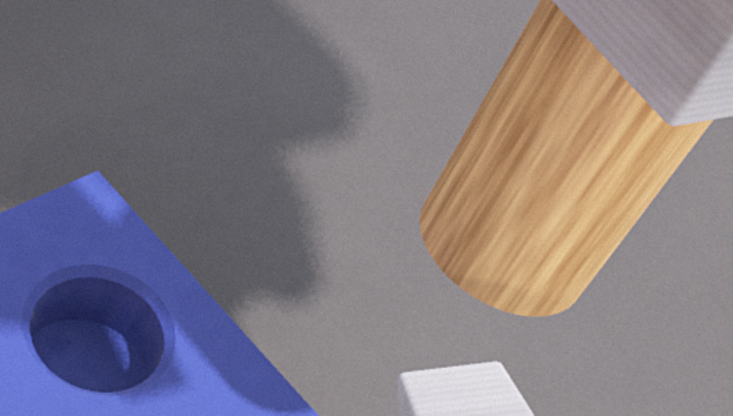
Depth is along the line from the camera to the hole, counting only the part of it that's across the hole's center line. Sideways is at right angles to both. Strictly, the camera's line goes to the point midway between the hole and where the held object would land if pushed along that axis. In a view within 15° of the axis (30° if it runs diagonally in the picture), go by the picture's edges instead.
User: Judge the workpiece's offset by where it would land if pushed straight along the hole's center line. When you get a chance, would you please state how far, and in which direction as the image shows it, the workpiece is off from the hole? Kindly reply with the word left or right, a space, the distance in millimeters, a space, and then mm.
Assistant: right 31.8 mm
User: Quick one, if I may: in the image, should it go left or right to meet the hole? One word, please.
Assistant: left
